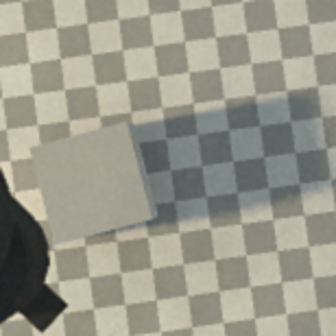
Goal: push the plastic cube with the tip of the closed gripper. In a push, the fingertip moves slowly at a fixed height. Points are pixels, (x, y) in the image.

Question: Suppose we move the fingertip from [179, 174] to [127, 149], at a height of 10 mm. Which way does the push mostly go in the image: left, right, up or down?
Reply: left

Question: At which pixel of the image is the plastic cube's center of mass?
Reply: [95, 182]

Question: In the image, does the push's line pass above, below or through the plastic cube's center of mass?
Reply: Above it

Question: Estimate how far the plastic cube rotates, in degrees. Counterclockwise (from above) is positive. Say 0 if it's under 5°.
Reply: 27
